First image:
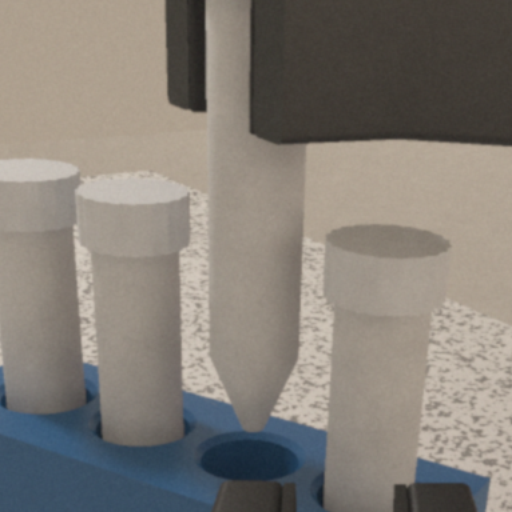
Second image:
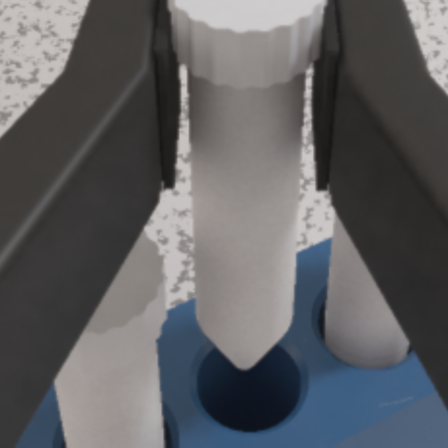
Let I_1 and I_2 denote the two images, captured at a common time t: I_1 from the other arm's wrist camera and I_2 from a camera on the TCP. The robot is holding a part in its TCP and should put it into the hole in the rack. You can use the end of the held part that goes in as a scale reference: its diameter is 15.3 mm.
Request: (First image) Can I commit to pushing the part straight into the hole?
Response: Yes. It's lined up and straight, so push it straight in.
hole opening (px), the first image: (249, 455)
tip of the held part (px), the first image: (253, 427)
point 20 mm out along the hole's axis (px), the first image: (251, 351)
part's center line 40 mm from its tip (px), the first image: (256, 199)
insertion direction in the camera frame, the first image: [-0.05, 0.87, 0.49]
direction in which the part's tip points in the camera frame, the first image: [-0.05, 0.87, 0.49]
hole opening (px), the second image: (248, 378)
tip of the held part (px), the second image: (244, 358)
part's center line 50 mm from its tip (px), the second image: (245, 145)
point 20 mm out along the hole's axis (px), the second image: (249, 306)
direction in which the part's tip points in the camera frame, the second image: [0.00, 0.80, 0.60]
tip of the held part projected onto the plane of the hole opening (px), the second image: (243, 378)
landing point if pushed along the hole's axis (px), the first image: (252, 456)
